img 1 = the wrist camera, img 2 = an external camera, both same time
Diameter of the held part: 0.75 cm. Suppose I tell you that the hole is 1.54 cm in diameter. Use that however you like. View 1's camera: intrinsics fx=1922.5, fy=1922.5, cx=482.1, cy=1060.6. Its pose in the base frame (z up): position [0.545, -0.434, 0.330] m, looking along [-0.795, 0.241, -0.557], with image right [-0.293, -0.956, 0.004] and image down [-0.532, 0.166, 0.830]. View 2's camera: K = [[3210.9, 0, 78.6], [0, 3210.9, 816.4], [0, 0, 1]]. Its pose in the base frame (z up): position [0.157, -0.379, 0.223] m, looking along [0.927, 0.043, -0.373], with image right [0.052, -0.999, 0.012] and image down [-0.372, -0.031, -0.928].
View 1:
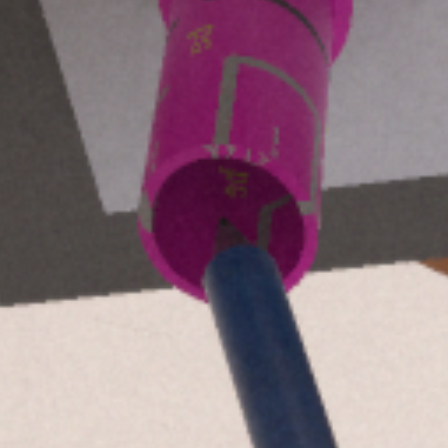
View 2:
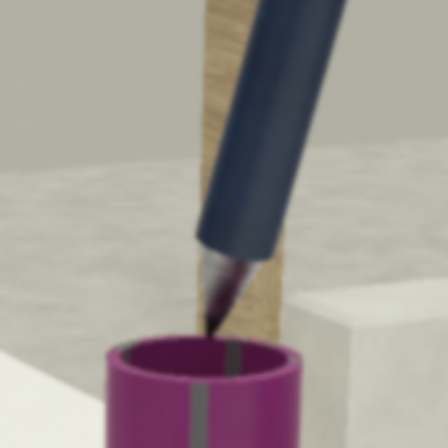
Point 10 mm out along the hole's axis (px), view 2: (207, 247)
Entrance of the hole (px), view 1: (228, 229)
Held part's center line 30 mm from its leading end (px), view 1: (287, 424)
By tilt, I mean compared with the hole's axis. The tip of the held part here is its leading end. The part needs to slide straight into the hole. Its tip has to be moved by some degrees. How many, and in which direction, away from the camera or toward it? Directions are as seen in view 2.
8 degrees, toward the camera.
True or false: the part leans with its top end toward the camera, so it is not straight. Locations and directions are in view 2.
True
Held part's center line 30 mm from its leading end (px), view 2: (296, 21)
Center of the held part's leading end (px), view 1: (222, 220)
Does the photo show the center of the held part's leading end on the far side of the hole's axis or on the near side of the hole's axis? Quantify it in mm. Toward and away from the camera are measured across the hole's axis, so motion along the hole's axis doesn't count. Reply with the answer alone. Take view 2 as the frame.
Far side, 1.9 mm
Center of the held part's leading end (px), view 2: (208, 336)
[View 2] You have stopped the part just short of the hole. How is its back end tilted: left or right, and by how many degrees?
Right, 13°
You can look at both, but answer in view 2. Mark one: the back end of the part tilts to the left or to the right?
right
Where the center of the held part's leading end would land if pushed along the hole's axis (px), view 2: (208, 352)
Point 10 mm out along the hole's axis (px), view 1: (221, 289)
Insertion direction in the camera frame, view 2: [-0.01, 0.93, 0.37]
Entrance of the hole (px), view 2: (204, 357)
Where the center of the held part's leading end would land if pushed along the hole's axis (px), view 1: (223, 211)
